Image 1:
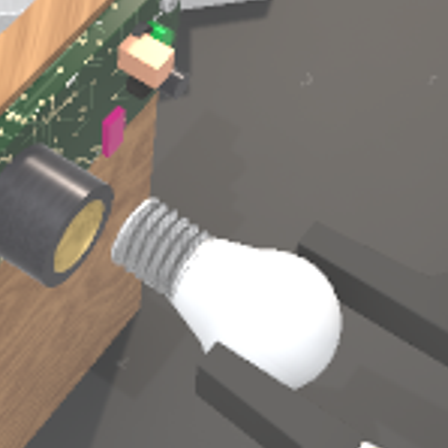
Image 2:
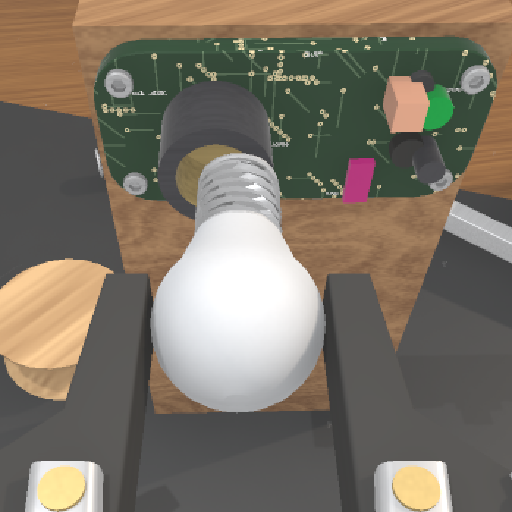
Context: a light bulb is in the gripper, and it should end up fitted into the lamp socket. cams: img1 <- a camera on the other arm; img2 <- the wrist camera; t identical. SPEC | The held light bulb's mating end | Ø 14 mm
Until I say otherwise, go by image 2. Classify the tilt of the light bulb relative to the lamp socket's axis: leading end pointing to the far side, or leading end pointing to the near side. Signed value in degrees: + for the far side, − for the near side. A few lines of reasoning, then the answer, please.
If it were straight, the light bulb would be seen about 39° from end-on
It's seen about 41° from end-on
Its rear end leans 41 - 39 = 2° to the far side, so its leading end points to the near side
Answer: -2
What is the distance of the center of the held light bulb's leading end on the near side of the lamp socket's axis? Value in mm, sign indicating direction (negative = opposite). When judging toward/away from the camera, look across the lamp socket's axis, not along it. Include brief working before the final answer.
Image 2: leading end at [238, 184], lamp socket at [216, 179]
Image 1: leading end at [133, 228], lamp socket at [78, 236]
Let g be the gap along the axis, d the offset away from image 2's camera, and s the offset to the right in image 2
s ≈ 3.9 mm
In image 2 it looks 0.8 mm out along the axis: 0.62 g + 0.78 d - 0.02 s = 0.8
In image 1 it looks 7.5 mm out along the axis: 0.95 g + 0.29 d + 0.15 s = 7.5
Solving: g = 9.2 mm, d = -6.2 mm
Answer: 6.2
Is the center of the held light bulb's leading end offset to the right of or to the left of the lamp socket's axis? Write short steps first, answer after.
Leading end at [238, 184], lamp socket at [216, 179]
Gap along the axis ≈ 9.1 mm
Pushed straight in, it lands at [236, 151]
Its miss has a component of 21.4 px right
Scale that way ≈ 5.49 px/mm
Offset = 21.4 / 5.49 = 3.9 mm
Answer: right
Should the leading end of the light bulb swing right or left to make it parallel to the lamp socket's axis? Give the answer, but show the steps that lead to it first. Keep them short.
Leading end at [238, 184]
30 mm back along its center line: [237, 328]
If it were straight, that would be at [244, 324]
The difference has a component of 6.8 px left
At about 7.17 px/mm, that's 6.8 / 7.17 = 0.9 mm
Its rear end leans asin(0.9 / 30) = 2° that way, so its leading end points right
Answer: left
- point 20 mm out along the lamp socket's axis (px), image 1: [169, 293]
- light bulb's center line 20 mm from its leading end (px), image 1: [224, 291]
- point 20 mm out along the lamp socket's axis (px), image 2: [217, 257]
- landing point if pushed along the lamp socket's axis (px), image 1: [91, 203]
